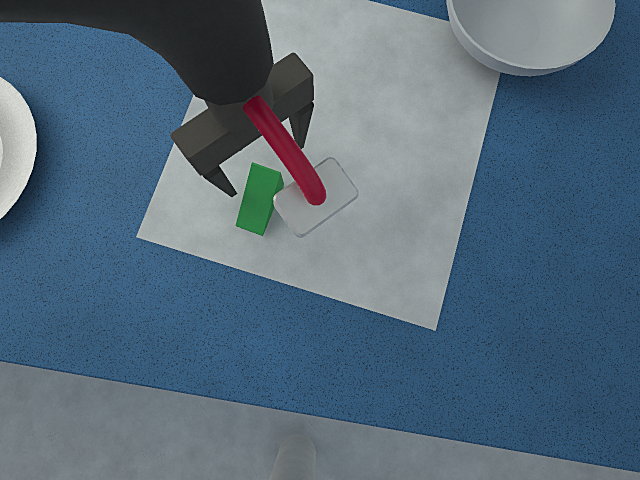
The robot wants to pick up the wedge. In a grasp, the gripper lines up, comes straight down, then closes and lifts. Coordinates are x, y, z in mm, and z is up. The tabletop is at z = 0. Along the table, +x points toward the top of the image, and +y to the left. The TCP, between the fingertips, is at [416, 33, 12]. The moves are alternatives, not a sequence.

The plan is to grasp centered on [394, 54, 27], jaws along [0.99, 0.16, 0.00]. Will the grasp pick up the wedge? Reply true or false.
false

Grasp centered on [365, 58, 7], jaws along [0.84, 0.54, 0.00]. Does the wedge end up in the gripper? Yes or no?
No

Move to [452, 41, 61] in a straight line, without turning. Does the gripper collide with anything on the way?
No.
